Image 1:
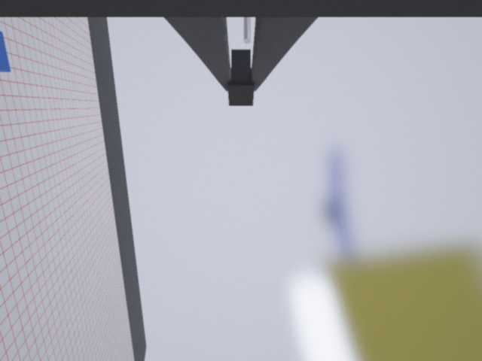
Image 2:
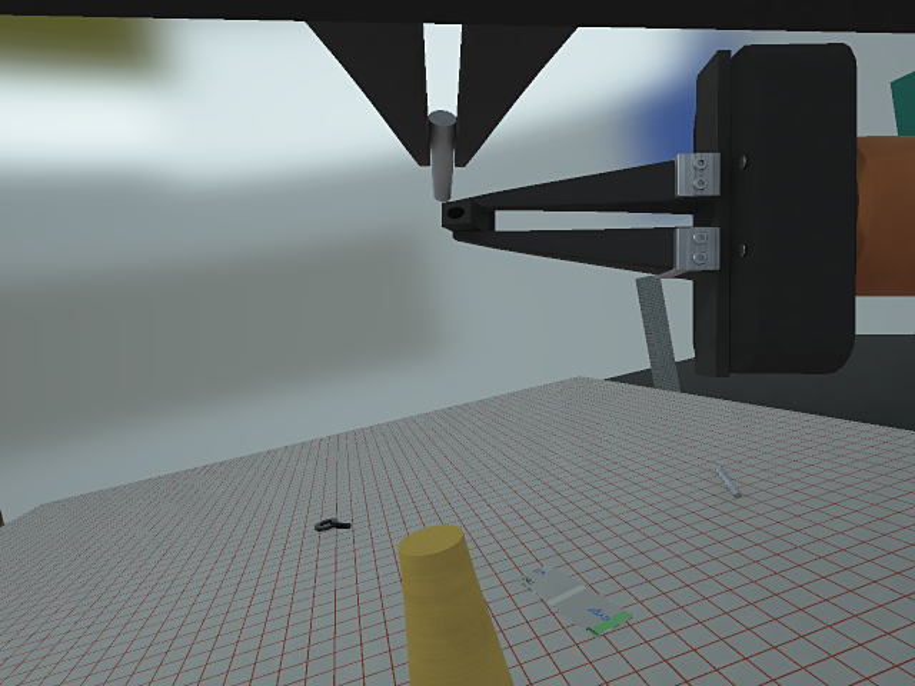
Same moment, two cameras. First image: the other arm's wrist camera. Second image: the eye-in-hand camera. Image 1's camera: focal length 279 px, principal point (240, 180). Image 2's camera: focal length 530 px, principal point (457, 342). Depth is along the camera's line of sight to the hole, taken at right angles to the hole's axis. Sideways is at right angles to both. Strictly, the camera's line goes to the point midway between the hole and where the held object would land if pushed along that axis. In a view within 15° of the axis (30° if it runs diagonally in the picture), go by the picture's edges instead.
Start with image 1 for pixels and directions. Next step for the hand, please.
Swing the gripped piece's tail end 26° further from the camera, pivoting on its leading end. Turn it 6° anticlockwise, as seen from its tail end. Shift the gripped piece 3.6 mm to the left. Then push it straight in.
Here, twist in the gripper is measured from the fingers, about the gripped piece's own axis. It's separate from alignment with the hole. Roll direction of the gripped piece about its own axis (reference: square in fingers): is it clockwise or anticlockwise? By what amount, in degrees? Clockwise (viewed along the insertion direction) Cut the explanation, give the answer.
6° clockwise
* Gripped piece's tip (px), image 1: (247, 41)
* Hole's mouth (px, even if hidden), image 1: (241, 58)
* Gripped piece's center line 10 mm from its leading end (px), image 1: (247, 22)
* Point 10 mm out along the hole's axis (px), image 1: (241, 44)
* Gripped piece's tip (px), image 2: (442, 196)
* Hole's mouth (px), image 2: (455, 212)
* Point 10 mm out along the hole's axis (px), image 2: (445, 207)
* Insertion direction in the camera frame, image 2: [0.41, 0.00, 0.91]
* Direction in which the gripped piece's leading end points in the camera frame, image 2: [-0.03, -0.01, 1.00]
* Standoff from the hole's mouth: 12.6 mm
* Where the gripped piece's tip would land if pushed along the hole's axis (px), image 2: (455, 204)
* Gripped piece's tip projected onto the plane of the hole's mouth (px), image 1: (247, 58)
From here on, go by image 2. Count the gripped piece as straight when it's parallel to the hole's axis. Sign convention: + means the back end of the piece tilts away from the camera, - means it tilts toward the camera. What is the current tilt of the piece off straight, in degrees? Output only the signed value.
-23
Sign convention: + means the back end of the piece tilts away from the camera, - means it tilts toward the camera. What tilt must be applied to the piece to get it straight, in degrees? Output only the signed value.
+23
